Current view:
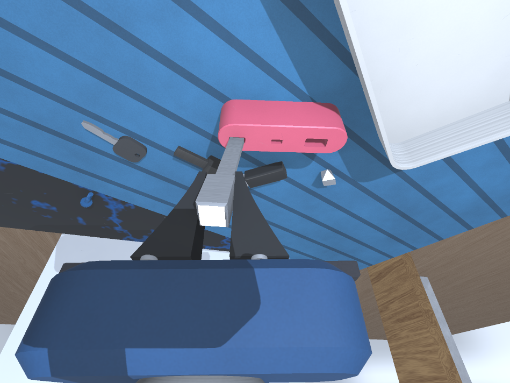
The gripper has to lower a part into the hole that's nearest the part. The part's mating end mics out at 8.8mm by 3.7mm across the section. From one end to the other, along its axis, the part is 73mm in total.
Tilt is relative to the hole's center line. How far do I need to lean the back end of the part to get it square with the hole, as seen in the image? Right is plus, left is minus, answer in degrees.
6.4°

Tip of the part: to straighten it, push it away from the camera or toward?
Toward
